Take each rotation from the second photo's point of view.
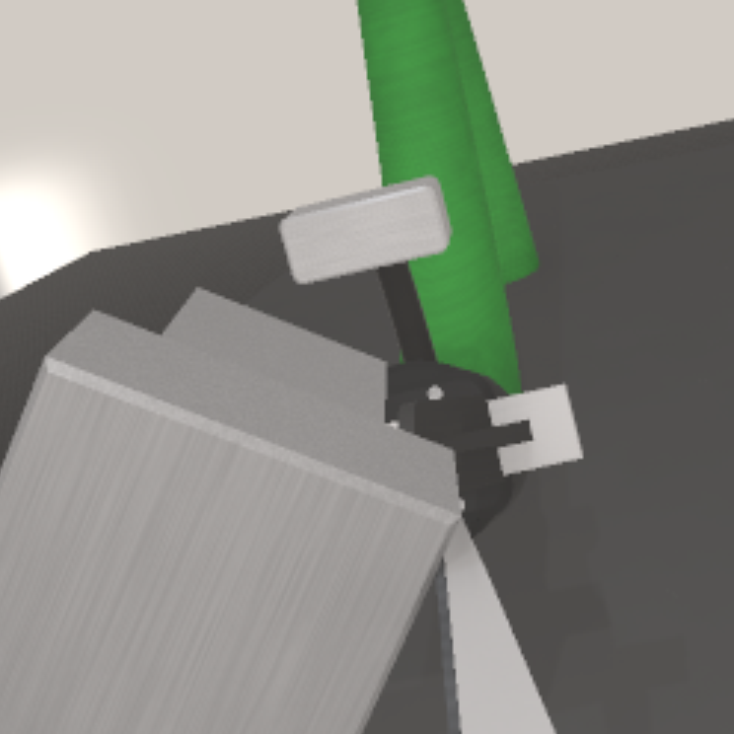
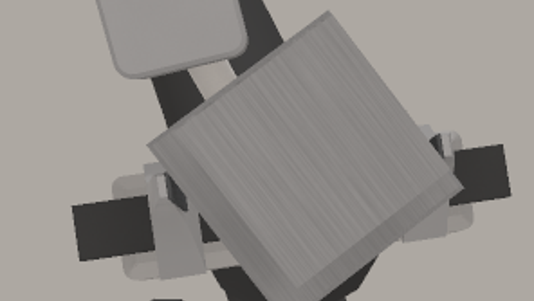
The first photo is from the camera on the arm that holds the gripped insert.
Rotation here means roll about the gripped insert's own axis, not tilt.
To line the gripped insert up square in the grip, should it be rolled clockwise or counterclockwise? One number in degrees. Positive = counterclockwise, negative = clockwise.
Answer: -29
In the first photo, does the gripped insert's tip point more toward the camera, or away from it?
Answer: away
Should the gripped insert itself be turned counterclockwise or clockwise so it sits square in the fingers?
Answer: clockwise
